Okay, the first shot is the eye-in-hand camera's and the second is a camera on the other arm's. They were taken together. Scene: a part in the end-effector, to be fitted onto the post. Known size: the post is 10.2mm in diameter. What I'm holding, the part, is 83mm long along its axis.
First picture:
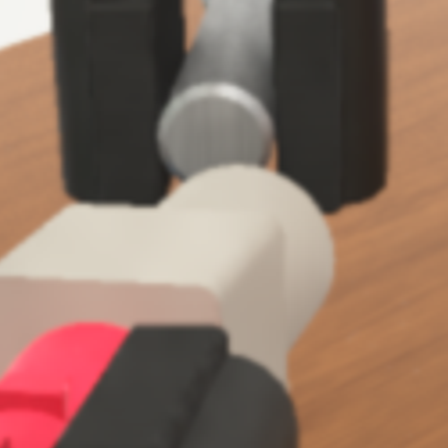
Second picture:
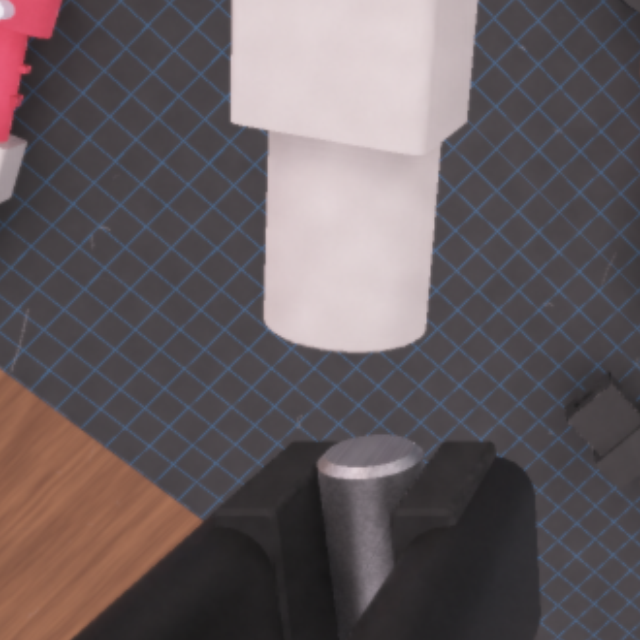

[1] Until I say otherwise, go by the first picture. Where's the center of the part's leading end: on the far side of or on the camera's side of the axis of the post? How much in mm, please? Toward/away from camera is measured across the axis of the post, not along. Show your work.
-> The first picture: leading end at (244, 254), post at (215, 141)
The second picture: leading end at (346, 324), post at (369, 450)
Let g be the gap along the axis, d the offset away from the first picture's camera, and s the offset to the right in the first picture
s ≈ 4.8 mm
In the first picture it looks 8.3 mm out along the axis: 0.3 g + 0.95 d - 0.04 s = 8.3
In the second picture it looks 13.0 mm out along the axis: 0.93 g + 0.3 d + 0.21 s = 13.0
Solving: g = 11.1 mm, d = 5.4 mm
Answer: far side, 5.4 mm
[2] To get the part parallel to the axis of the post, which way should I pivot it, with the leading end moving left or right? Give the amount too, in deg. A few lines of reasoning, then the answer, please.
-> Leading end at (244, 254)
10 mm back along its center line: (212, 290)
If it were straight, that would be at (234, 296)
The difference has a component of 23.0 px left
At about 12.68 px/mm, that's 23.0 / 12.68 = 1.8 mm
Its back end leans asin(1.8 / 10) = 10° that way, so its leading end points right
Answer: left, 10 degrees
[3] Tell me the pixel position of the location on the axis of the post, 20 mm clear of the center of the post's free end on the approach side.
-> (192, 214)
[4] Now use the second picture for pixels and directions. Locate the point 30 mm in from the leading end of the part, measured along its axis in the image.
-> (363, 19)
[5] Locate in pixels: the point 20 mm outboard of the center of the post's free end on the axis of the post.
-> (347, 252)
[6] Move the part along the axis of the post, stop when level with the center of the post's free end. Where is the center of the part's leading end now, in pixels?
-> (358, 426)
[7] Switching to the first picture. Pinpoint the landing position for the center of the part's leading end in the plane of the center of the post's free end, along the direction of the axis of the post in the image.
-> (253, 211)
